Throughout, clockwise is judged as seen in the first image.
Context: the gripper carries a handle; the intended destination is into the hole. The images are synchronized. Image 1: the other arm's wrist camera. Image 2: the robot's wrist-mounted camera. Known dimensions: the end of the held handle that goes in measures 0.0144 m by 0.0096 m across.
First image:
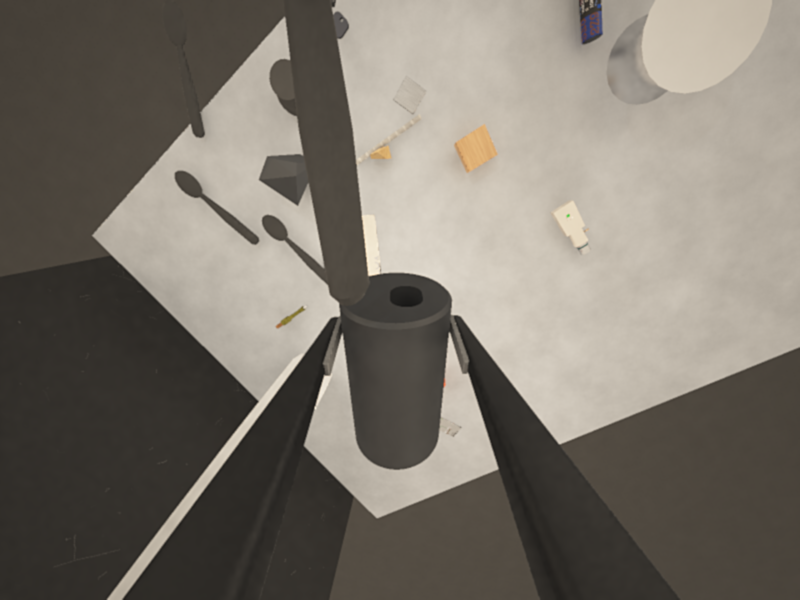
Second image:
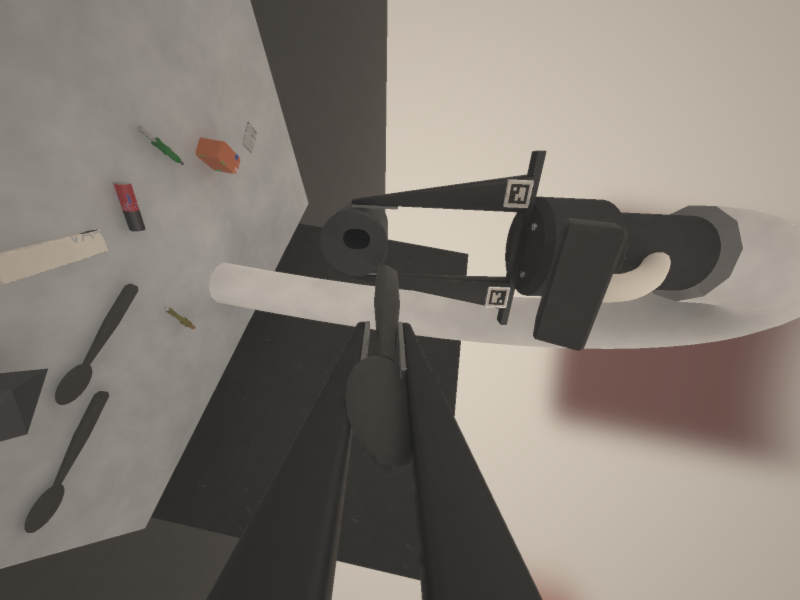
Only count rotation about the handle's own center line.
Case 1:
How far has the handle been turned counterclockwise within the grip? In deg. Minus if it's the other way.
-30
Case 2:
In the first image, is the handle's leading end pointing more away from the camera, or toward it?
Away
